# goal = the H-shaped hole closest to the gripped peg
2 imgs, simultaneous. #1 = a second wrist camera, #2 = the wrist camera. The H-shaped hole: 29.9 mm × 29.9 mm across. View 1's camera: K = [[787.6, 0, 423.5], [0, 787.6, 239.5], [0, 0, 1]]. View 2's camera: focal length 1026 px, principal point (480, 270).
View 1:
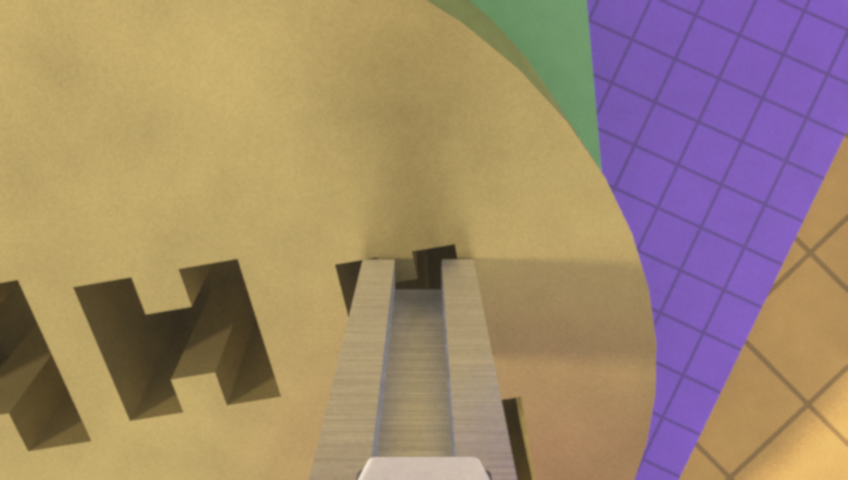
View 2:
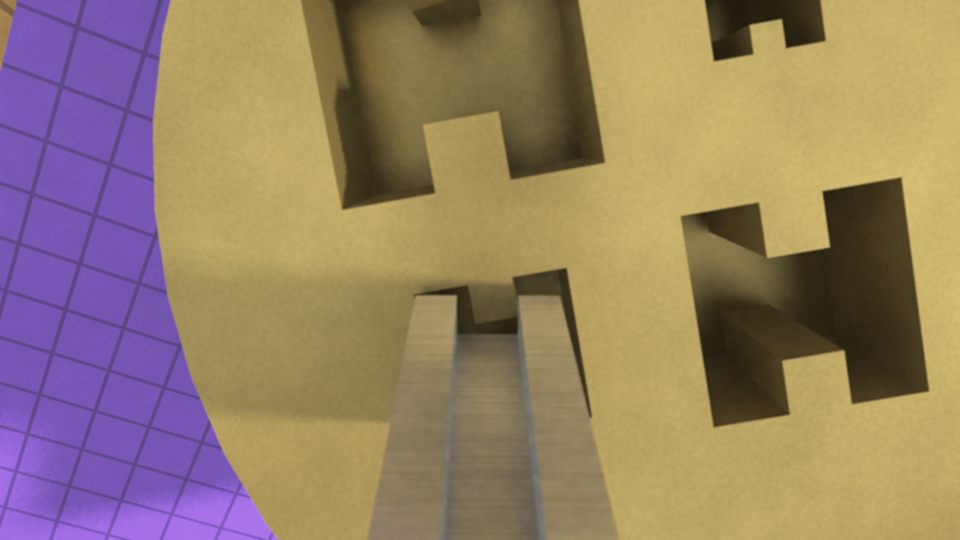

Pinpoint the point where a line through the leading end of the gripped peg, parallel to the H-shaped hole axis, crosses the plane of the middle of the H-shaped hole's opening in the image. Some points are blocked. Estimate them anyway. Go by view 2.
(487, 359)

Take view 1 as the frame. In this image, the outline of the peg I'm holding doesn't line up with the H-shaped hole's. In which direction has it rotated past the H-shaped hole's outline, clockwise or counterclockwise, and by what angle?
Clockwise, 10°.

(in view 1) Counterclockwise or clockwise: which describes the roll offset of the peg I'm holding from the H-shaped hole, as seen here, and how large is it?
Clockwise, 10°.

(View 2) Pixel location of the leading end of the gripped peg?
(487, 363)

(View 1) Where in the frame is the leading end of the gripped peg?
(418, 311)

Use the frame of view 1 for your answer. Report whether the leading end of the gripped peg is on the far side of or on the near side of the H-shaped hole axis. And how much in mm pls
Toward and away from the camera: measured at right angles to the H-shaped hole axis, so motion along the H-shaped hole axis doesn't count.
Near side, 0.5 mm

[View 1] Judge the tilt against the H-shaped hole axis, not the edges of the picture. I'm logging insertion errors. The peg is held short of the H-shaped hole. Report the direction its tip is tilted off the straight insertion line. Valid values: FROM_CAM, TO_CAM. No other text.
FROM_CAM

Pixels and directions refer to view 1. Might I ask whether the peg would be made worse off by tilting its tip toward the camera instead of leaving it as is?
No

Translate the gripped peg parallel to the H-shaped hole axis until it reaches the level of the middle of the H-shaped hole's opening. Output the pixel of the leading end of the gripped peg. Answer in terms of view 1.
(418, 304)

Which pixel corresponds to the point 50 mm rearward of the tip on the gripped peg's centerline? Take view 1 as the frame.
(416, 409)

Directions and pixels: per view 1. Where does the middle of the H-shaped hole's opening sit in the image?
(406, 306)

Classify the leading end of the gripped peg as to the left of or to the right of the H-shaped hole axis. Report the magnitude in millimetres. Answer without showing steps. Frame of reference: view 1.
Right, 3.0 mm

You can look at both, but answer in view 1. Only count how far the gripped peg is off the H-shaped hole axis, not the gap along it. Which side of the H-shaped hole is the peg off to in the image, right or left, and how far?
Right, 3.0 mm

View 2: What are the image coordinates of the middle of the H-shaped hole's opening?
(503, 356)

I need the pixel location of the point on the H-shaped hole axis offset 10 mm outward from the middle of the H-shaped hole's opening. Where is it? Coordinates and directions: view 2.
(503, 367)
